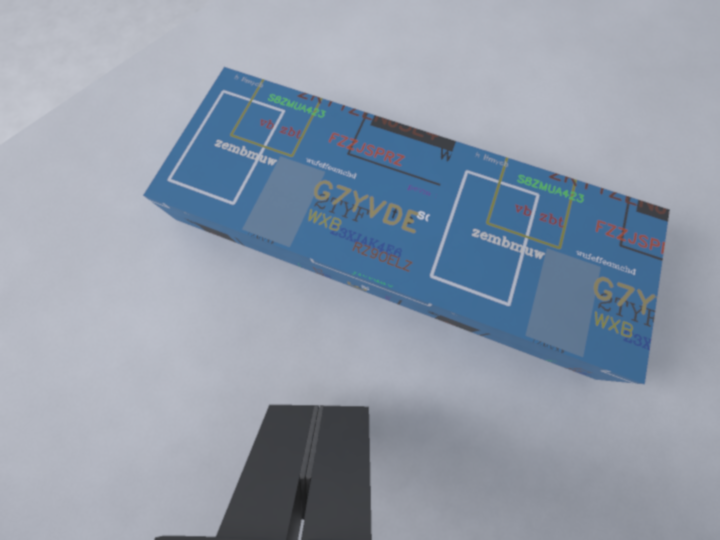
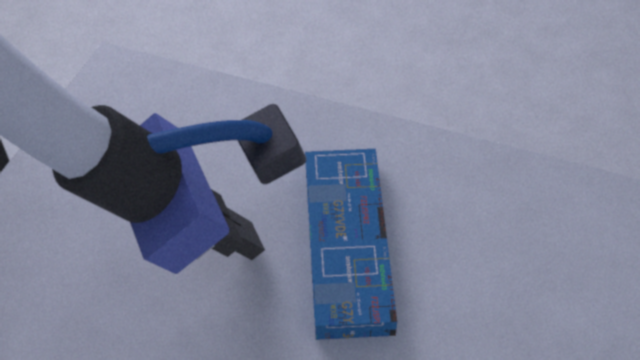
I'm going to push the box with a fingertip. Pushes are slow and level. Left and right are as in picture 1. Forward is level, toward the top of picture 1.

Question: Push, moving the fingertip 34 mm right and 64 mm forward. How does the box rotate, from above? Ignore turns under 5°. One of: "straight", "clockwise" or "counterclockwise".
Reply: counterclockwise
